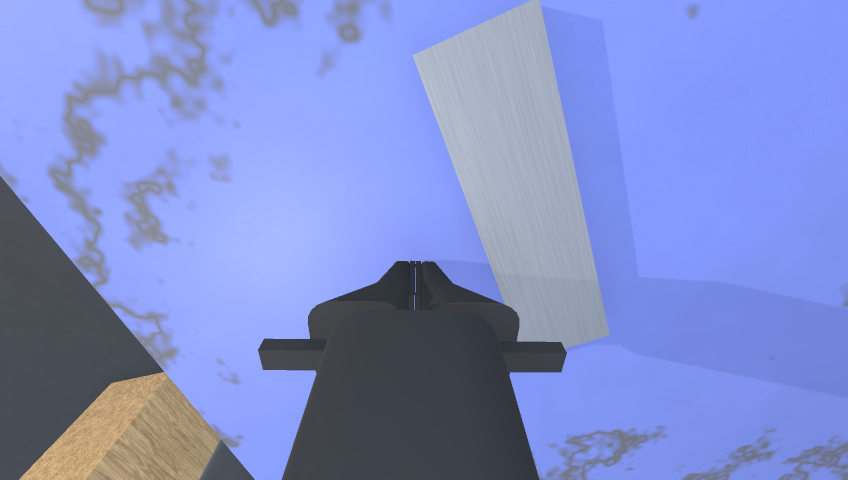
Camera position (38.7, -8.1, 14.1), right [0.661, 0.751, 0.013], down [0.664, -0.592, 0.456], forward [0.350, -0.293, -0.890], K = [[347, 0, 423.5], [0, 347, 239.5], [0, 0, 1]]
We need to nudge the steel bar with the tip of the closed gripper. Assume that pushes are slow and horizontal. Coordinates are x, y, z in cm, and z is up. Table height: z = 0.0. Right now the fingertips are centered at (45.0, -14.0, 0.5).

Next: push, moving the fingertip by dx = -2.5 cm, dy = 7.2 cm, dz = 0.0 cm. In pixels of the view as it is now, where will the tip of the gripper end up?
(513, 121)

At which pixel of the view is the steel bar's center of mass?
(526, 217)

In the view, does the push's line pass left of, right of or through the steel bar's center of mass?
Left of it

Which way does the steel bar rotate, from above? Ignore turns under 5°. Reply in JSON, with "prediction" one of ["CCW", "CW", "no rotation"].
{"prediction": "CW"}

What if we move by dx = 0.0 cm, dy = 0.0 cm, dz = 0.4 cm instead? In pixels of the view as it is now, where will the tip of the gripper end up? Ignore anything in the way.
(415, 275)

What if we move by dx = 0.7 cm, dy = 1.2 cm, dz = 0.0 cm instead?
(444, 267)

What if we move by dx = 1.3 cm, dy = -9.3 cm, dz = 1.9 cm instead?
(295, 410)

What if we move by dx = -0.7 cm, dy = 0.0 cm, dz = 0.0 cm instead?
(405, 262)
